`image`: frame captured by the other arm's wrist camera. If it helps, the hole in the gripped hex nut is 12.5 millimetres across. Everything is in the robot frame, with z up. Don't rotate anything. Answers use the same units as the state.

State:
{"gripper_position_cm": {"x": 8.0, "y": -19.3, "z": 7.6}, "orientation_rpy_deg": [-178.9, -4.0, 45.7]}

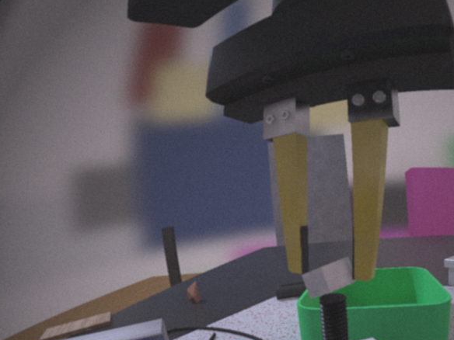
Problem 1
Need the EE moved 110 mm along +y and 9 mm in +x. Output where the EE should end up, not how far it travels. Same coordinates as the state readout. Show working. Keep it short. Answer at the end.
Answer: Now at {"x": 8.0, "y": -19.3, "z": 7.6}
Move by {"x": 0.9, "y": 11.0, "z": 0.0}
x: 8.0 + 0.9 = 8.9
y: -19.3 + 11.0 = -8.3
z: 7.6 + 0.0 = 7.6
Answer: {"x": 8.9, "y": -8.3, "z": 7.6}
